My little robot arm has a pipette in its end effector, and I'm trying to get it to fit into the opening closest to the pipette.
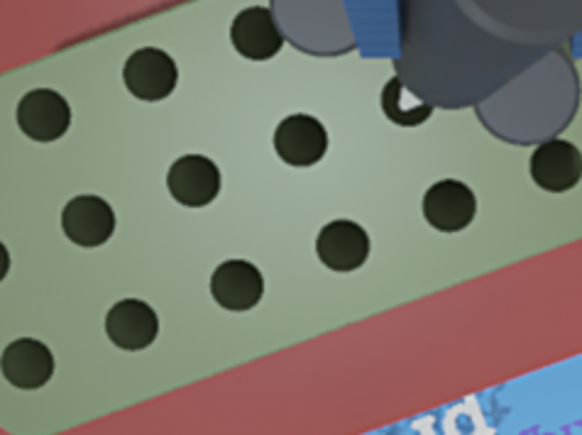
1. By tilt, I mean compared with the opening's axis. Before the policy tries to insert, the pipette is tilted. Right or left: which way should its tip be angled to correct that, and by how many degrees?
Right, 13.5 degrees
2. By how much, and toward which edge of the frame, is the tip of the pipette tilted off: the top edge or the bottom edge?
19.4° toward the bottom edge
